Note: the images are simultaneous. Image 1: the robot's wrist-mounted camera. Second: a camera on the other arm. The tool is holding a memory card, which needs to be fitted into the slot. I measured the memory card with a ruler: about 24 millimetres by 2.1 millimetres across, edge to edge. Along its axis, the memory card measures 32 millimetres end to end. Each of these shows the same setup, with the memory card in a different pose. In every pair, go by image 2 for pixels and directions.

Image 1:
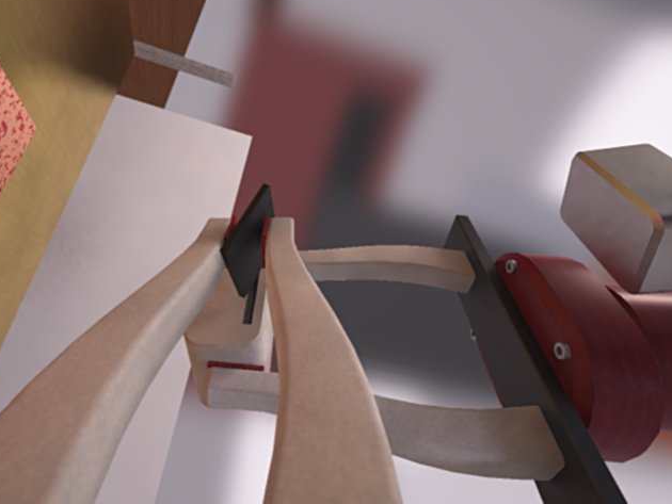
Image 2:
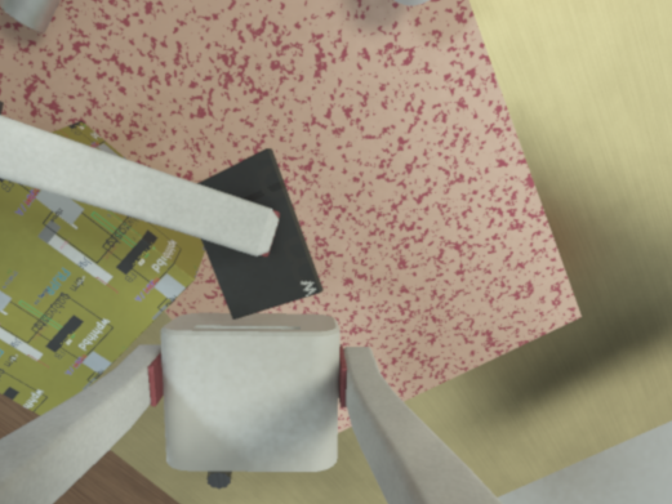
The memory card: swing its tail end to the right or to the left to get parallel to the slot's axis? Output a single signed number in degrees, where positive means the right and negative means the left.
+20.4

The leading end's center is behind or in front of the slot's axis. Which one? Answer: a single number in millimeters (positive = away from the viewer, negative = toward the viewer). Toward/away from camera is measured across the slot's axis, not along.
-3

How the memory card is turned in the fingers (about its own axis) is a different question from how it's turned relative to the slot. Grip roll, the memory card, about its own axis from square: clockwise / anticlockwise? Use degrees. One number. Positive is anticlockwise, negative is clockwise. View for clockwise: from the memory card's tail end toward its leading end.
-26.1
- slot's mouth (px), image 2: x=247, y=327
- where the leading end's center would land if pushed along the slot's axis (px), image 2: x=276, y=329
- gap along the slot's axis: 5 mm

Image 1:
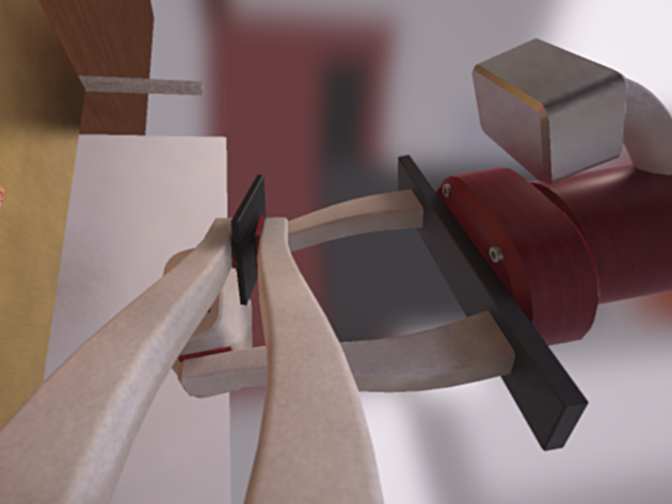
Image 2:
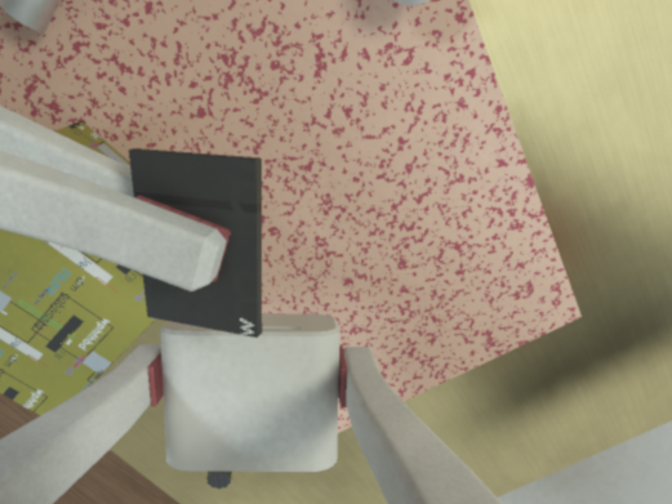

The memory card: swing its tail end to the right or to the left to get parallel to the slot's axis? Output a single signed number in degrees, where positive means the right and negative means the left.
+0.8

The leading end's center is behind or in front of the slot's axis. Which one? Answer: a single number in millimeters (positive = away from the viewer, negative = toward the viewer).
-17

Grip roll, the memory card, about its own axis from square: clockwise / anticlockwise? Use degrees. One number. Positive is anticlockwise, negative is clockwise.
-12.1
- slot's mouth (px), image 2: x=247, y=327
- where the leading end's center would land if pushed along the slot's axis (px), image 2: x=203, y=346
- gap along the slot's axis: 4 mm
